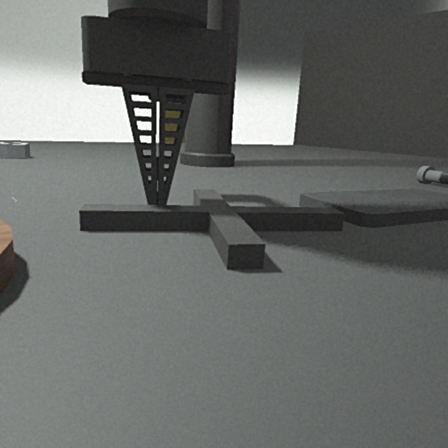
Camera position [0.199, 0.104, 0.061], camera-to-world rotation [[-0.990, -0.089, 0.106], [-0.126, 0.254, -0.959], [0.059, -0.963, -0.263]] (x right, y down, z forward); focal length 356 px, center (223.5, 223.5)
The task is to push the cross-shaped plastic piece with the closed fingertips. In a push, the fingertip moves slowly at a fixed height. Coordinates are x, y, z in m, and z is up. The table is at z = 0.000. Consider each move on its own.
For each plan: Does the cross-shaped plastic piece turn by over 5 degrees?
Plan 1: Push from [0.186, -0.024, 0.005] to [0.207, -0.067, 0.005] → No
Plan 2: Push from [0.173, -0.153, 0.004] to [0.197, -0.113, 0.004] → Yes
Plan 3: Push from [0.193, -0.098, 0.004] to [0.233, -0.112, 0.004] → No
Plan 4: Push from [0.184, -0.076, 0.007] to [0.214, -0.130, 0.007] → Yes
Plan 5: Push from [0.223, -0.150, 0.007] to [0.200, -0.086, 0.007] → Yes
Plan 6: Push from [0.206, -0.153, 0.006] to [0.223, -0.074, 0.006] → Yes
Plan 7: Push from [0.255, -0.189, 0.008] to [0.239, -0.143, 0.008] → No
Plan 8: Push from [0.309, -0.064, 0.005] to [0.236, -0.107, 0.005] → Yes
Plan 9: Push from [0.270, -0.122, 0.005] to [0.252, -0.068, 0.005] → Yes
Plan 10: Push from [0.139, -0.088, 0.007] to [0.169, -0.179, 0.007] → Yes
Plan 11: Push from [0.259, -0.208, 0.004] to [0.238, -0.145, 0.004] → No
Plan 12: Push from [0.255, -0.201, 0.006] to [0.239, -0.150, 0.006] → No
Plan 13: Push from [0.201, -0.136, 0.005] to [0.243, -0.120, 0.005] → Yes
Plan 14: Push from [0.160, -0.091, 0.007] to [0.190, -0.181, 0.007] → Yes
